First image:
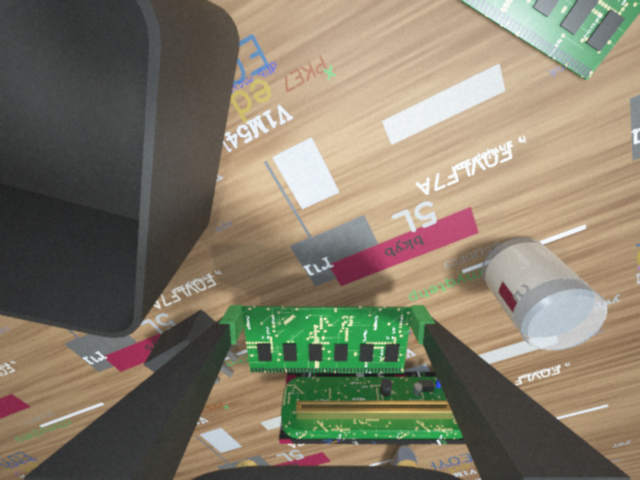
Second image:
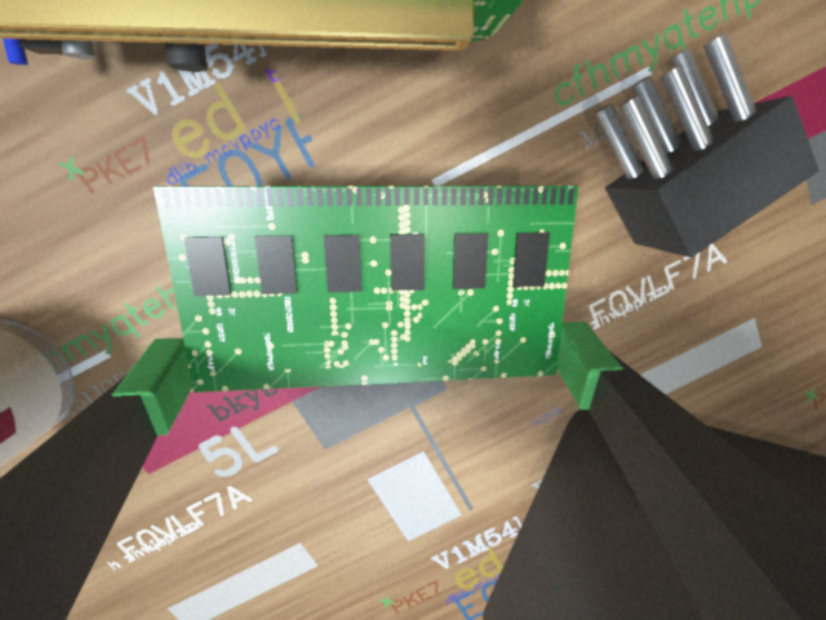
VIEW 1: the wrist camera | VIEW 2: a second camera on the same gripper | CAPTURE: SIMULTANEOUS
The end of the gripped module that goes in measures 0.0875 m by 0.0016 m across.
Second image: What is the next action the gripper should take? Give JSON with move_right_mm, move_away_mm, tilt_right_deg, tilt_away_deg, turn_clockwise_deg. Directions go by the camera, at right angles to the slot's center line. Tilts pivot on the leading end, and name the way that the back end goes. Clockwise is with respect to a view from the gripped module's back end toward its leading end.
{"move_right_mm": -28.9, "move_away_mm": 0.3, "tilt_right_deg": 0, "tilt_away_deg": -3, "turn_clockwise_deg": 0}
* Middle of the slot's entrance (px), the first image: (374, 406)
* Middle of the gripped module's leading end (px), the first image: (326, 371)
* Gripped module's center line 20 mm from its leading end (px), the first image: (326, 345)
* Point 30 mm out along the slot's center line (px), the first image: (378, 372)
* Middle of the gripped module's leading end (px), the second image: (376, 185)
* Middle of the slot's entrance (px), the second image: (209, 38)
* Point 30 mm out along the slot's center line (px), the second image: (231, 211)
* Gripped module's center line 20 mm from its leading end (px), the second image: (379, 278)
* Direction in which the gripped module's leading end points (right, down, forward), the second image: [0.00, -0.95, -0.33]
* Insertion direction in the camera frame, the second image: [0.00, -0.96, -0.28]
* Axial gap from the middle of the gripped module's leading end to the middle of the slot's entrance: 25 mm
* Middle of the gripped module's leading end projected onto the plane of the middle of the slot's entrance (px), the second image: (372, 49)
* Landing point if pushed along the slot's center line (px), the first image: (326, 399)
